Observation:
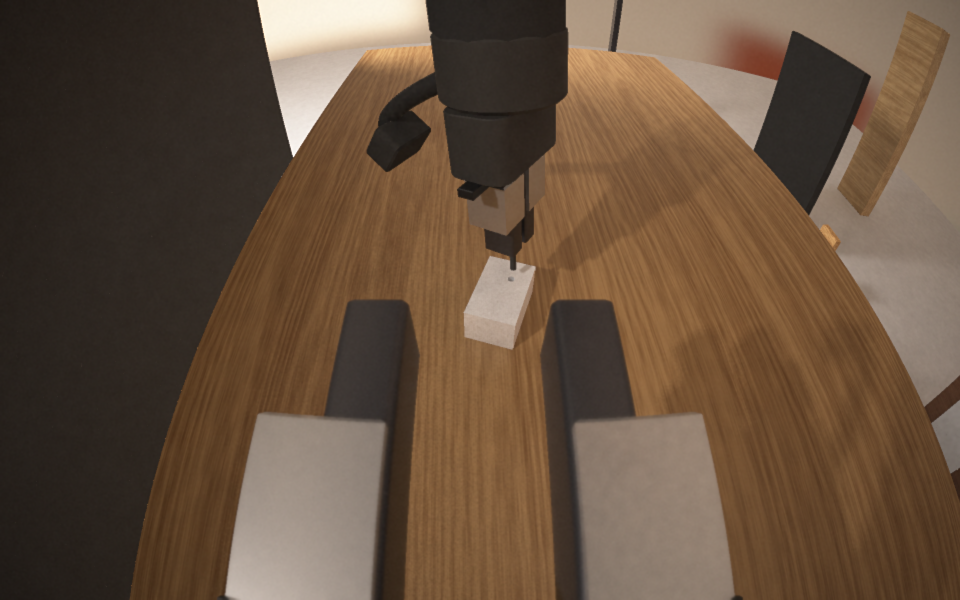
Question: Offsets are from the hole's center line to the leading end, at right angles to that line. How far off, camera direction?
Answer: 1.7 mm too far from the camera.
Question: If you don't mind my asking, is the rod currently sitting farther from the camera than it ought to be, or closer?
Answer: farther
